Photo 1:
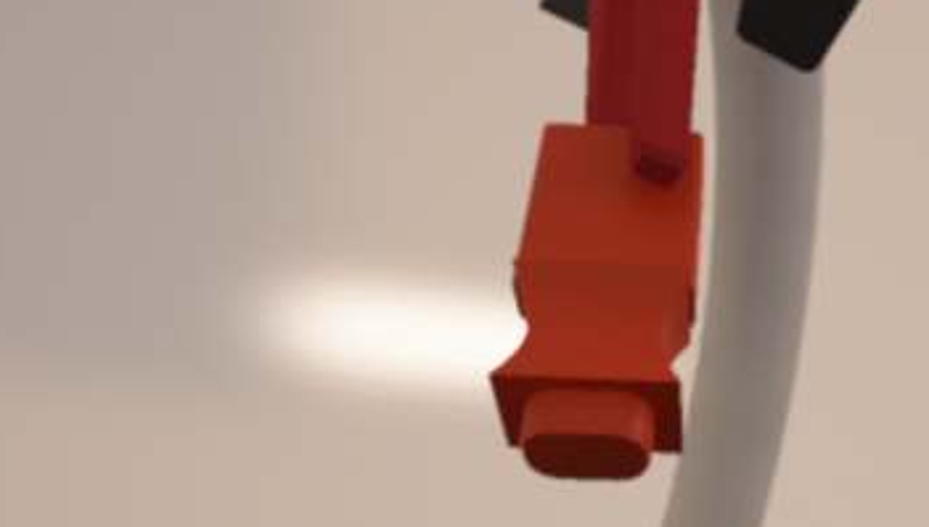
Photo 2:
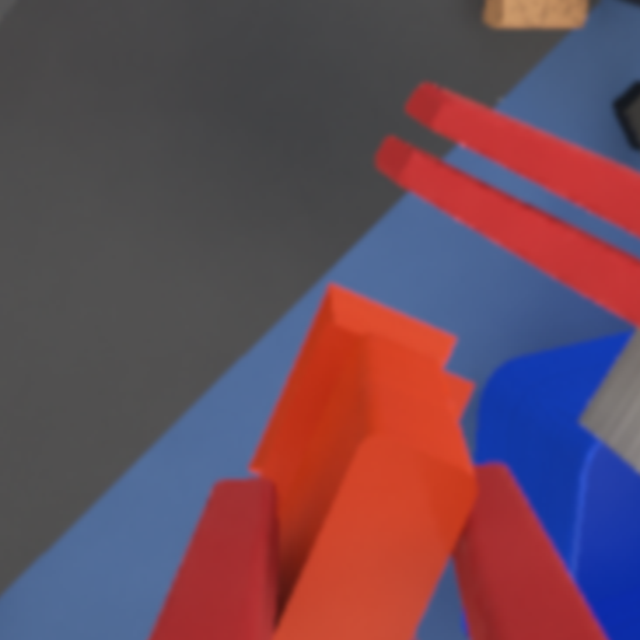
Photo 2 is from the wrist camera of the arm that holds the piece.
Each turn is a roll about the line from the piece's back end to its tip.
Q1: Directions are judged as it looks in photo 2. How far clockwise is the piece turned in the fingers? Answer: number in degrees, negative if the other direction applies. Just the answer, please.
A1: 27

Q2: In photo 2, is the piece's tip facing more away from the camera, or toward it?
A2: away
